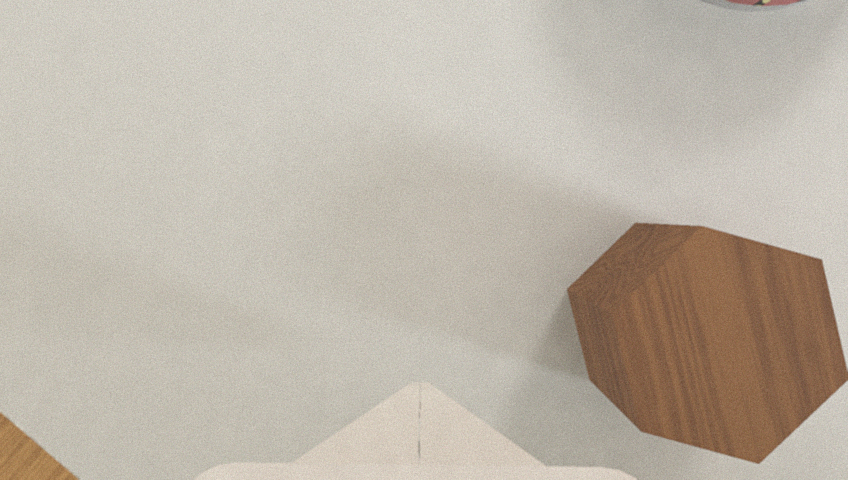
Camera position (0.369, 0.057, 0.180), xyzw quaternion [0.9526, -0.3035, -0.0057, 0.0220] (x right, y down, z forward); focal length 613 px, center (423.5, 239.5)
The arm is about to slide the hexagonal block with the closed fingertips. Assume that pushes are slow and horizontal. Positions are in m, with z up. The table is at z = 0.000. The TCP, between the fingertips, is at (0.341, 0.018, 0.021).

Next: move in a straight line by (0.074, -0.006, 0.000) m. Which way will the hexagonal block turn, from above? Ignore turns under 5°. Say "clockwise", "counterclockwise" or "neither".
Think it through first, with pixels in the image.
The push goes from (419, 393) to (665, 249).
In the image, it goes mostly right.
The center of mass is at (689, 328).
The push's line passes above the center of mass.
Pushing right, above the center of mass, turns it clockwise.
Answer: clockwise
